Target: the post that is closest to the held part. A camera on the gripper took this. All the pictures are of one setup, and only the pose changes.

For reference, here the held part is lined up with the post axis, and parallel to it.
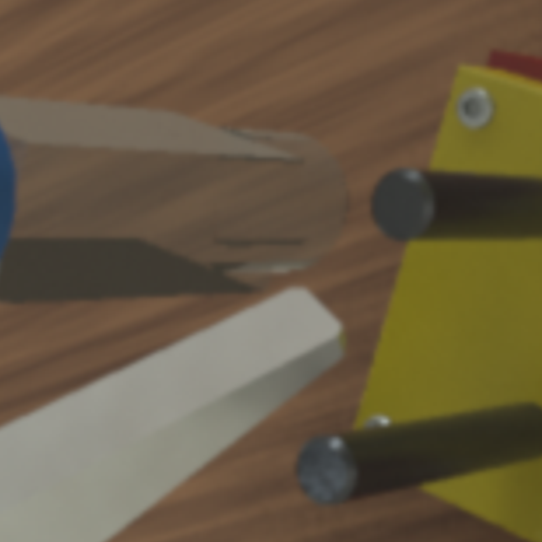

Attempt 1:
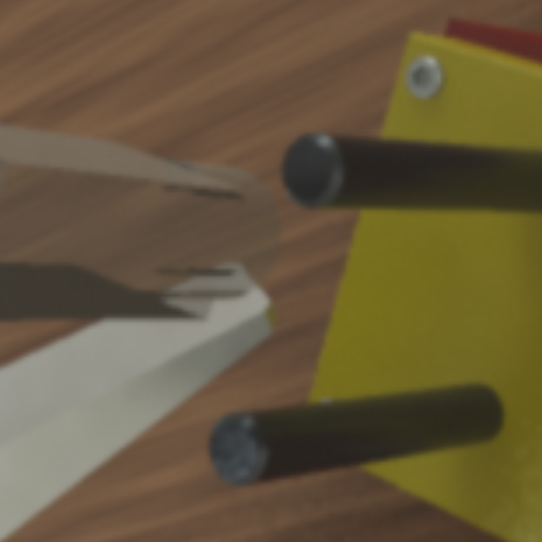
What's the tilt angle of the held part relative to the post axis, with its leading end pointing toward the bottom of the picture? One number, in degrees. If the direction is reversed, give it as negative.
2
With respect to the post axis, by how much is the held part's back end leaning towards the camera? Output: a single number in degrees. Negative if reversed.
8
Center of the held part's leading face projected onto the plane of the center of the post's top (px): (272, 234)
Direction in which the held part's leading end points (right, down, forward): [0.53, 0.04, 0.85]
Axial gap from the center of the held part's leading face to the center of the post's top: 9 mm

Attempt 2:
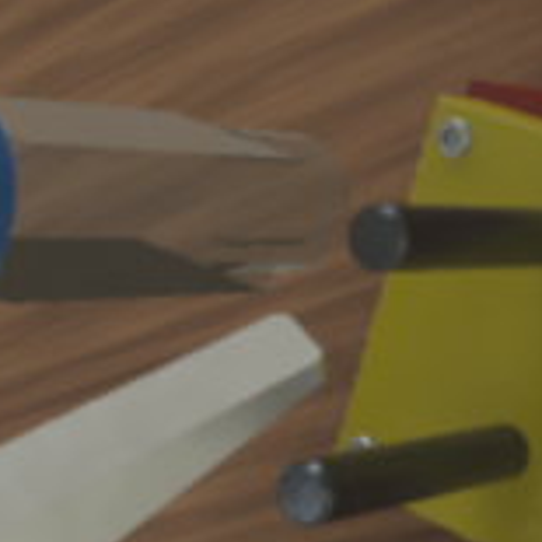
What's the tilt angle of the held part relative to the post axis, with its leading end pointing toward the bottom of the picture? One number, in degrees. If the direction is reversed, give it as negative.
0
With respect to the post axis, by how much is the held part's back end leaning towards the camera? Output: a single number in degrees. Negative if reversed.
0
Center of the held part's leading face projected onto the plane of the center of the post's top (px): (420, 205)
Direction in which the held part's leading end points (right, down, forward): [0.62, 0.00, 0.79]
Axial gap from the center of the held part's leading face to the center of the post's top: 28 mm

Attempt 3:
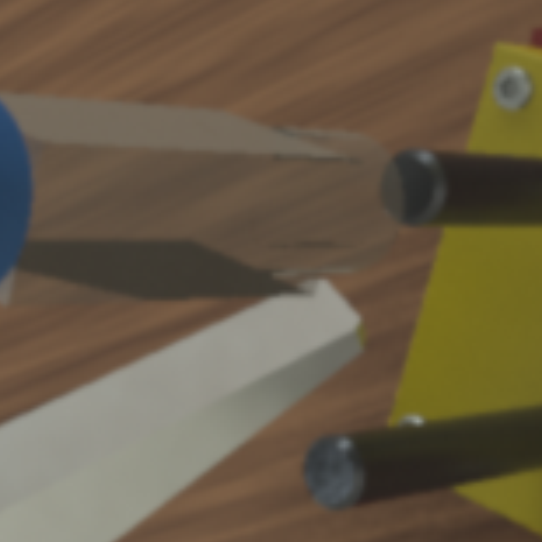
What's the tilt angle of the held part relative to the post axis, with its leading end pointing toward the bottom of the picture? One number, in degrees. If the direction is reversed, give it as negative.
0
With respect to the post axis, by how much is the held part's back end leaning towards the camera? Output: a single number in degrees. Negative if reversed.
-2
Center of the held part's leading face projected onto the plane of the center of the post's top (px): (407, 203)
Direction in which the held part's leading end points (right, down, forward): [0.68, 0.00, 0.73]
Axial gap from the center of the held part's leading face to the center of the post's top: 11 mm
